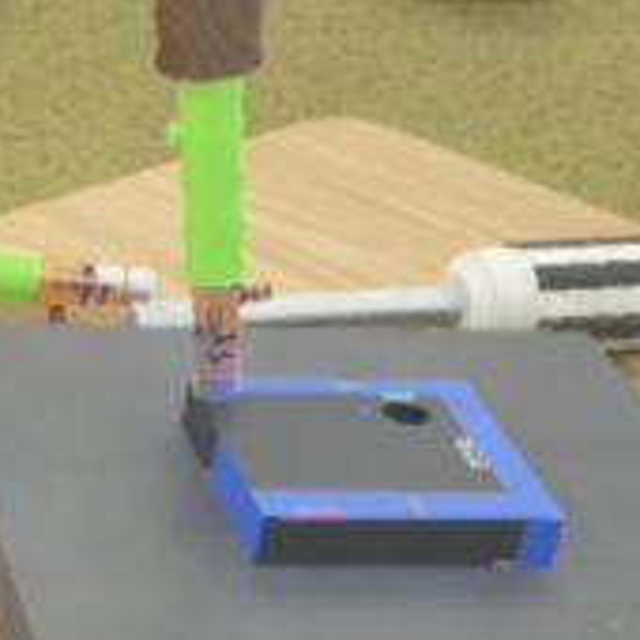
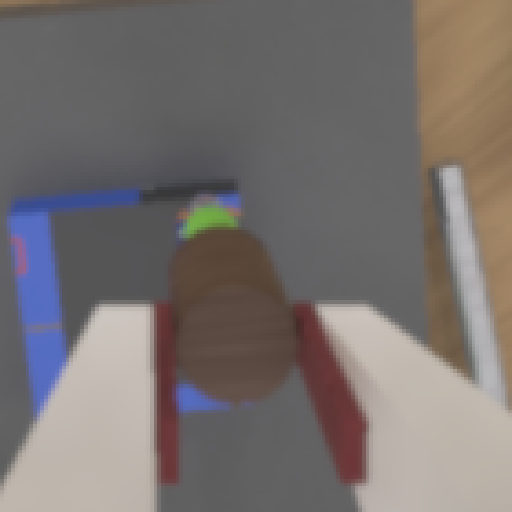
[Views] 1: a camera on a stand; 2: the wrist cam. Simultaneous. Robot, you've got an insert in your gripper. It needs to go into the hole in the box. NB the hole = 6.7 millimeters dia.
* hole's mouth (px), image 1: (406, 413)
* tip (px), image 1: (216, 392)
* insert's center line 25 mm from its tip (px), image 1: (212, 227)
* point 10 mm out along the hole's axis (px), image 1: (421, 348)
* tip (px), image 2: (206, 211)
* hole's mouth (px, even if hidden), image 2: (192, 350)
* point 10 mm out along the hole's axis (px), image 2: (194, 377)
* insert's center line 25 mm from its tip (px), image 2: (213, 241)
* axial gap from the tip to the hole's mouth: 1 mm
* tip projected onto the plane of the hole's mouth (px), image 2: (206, 210)
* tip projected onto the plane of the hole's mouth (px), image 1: (215, 396)

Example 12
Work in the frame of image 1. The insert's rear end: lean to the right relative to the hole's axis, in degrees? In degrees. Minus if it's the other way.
-10
